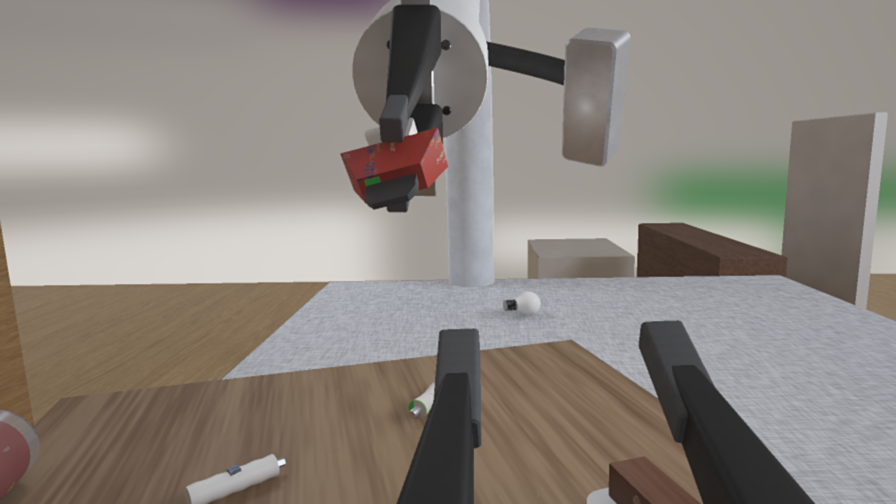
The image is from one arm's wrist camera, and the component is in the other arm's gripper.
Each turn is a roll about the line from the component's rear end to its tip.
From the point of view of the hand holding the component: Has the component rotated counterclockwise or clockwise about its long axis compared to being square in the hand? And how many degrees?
13.5° clockwise
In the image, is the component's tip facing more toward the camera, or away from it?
Toward
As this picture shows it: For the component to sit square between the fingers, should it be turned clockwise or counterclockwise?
Clockwise
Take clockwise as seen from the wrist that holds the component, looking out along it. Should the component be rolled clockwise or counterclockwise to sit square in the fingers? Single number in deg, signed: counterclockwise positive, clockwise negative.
13.5
